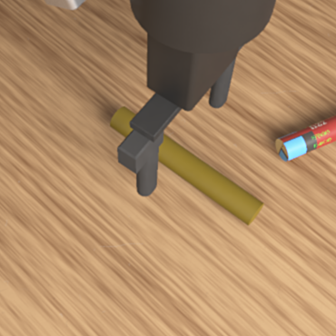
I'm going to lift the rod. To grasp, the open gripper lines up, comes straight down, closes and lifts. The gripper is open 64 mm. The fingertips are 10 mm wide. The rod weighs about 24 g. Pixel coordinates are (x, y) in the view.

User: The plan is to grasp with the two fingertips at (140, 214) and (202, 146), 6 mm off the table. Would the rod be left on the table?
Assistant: No
